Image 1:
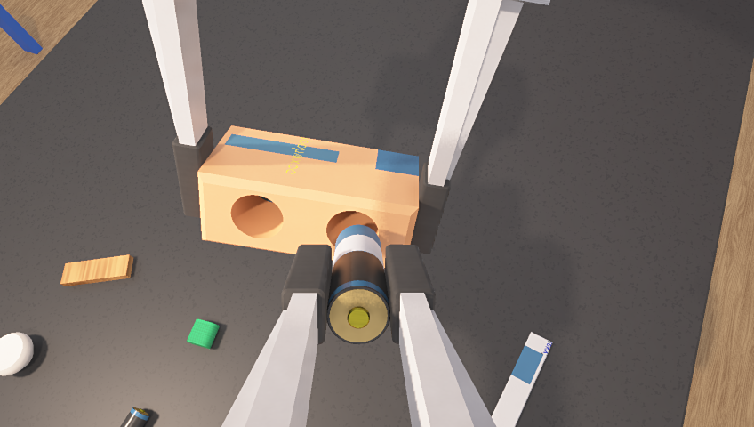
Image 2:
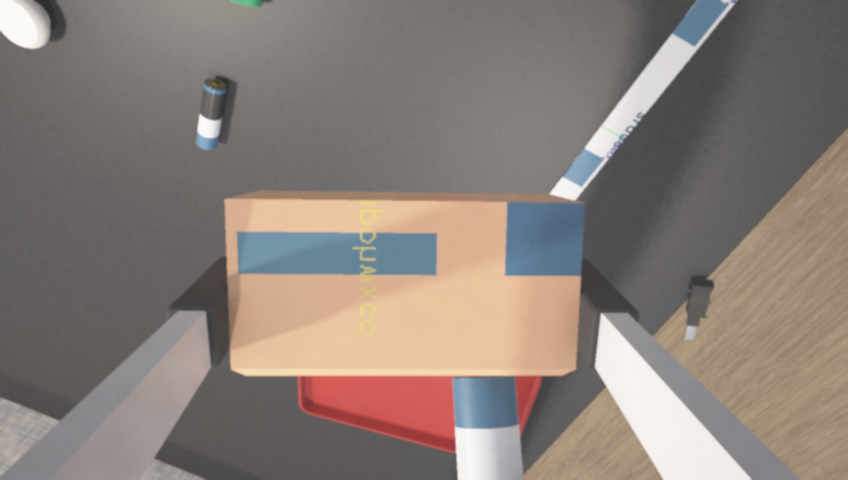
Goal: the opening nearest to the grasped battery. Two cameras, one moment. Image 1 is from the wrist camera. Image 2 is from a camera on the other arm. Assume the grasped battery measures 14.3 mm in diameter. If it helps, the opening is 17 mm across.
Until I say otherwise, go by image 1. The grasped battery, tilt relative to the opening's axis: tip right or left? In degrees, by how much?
3° left
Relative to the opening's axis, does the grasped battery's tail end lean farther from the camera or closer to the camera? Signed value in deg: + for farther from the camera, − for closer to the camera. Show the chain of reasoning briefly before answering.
If it were straight, the grasped battery would be seen about 38° from end-on
It's seen about 18° from end-on
Its tail end leans 38 - 18 = 20° closer to the camera, so its tip points farther from the camera
So: -20
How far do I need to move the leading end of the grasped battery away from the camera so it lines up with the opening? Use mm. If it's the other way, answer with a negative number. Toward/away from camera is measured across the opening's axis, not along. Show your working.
Image 1: tip at (358, 245), opening at (352, 232)
Image 2: tip at (483, 374), opening at (473, 358)
Let g be the gap along the axis, d the offset away from image 1's camera, and s the offset to the right in image 1
s ≈ 2.6 mm
In image 1 it looks 3.9 mm out along the axis: 0.6 g + 0.8 d - 0.01 s = 3.9
In image 2 it looks 3.4 mm out along the axis: 0.94 g - 0.34 d - 0.05 s = 3.4
Solving: g = 4.4 mm, d = 1.6 mm
So: -1.6
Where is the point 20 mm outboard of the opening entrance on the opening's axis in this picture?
(344, 273)
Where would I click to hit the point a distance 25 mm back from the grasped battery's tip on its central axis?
(358, 274)
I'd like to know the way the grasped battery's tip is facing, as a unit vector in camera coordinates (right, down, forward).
[-0.04, -0.25, 0.97]
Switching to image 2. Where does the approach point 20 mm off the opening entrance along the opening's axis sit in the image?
(471, 442)
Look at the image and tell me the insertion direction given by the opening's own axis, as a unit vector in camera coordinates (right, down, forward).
[0.01, -0.99, -0.14]
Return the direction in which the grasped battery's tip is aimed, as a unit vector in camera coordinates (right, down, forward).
[-0.05, -0.98, 0.21]
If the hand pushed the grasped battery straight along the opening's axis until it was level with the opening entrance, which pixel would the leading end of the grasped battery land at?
(483, 356)
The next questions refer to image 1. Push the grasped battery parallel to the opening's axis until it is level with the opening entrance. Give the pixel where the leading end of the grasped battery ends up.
(359, 237)
